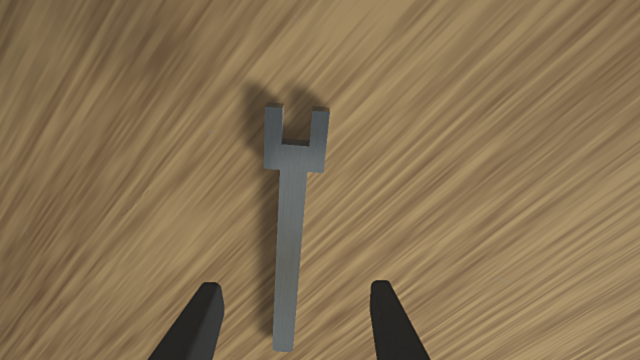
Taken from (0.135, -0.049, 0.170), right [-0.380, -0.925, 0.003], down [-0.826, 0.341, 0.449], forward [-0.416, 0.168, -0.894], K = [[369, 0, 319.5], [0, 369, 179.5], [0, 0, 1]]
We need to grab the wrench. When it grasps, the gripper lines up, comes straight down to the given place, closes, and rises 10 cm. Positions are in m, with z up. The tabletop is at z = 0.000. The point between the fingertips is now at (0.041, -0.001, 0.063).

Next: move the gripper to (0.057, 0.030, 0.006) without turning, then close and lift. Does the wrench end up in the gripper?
No

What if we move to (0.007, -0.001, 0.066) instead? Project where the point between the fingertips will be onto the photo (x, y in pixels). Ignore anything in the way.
(329, 358)

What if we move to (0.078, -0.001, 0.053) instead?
(257, 208)
